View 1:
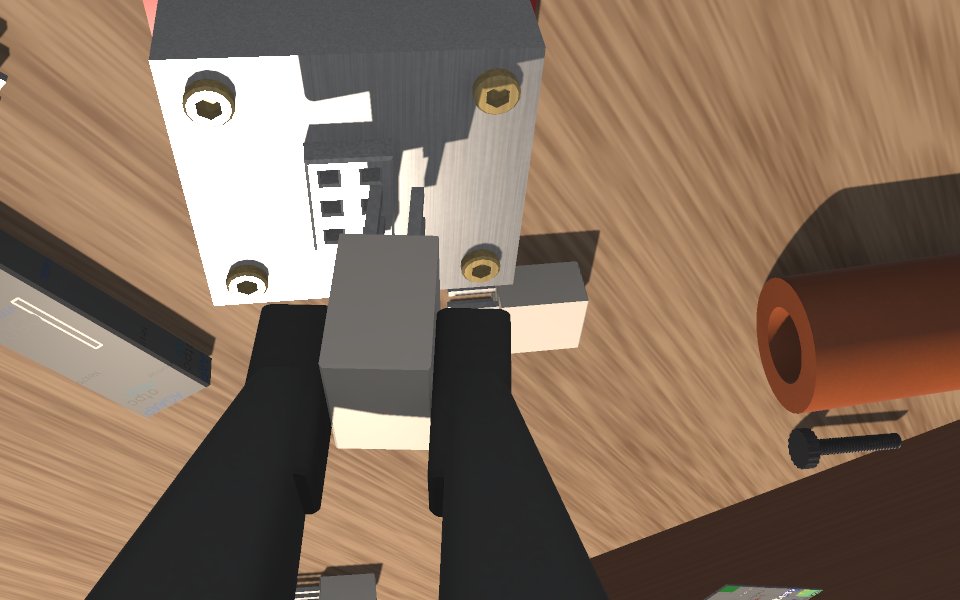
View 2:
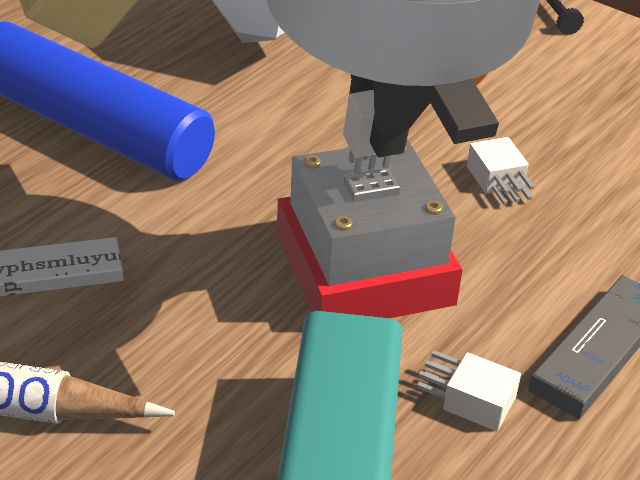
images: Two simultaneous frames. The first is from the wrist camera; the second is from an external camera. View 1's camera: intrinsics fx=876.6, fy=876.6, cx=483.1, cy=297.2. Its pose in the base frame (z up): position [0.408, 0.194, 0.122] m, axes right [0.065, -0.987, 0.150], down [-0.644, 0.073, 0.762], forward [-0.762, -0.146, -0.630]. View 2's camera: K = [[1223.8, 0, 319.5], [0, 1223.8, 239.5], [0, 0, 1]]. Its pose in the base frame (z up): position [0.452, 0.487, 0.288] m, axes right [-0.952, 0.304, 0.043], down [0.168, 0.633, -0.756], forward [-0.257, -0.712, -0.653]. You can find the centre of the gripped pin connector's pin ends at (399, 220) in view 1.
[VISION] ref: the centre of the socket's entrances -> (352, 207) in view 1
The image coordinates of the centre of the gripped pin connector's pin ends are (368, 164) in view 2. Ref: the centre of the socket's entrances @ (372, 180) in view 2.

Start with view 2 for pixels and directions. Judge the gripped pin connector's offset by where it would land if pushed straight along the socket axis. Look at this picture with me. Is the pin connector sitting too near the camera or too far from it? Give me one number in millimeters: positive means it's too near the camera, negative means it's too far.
-5.5 mm
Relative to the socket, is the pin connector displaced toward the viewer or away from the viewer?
Away from the viewer
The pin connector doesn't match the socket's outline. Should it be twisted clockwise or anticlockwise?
clockwise
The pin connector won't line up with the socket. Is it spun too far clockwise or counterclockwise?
It's spun 2° too far counterclockwise.
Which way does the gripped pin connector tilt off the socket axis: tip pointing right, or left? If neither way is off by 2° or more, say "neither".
left
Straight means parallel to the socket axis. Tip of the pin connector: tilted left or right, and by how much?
Left by 4°
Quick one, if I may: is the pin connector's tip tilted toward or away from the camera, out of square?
Away
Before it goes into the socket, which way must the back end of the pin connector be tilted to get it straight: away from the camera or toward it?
The back end must be tilted 8° away from the camera.
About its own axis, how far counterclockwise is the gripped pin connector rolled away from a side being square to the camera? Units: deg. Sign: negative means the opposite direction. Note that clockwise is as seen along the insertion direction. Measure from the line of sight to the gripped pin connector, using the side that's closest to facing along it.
28
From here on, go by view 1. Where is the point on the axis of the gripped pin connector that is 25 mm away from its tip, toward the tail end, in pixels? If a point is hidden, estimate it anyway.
(382, 383)
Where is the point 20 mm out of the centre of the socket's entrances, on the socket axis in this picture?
(362, 330)
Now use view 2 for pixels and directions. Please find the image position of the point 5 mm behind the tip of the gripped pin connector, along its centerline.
(370, 153)
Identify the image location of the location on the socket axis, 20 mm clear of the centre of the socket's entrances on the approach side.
(376, 130)
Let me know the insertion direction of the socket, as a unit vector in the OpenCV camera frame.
[-0.04, 0.76, 0.65]
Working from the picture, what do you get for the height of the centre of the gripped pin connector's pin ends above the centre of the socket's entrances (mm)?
2.3 mm
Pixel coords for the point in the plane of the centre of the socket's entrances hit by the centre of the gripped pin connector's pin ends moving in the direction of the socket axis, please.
(367, 169)
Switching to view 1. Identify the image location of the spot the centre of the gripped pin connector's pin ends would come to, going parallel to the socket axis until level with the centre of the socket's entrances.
(397, 207)
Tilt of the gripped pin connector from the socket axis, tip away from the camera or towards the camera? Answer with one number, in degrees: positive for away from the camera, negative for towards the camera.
0
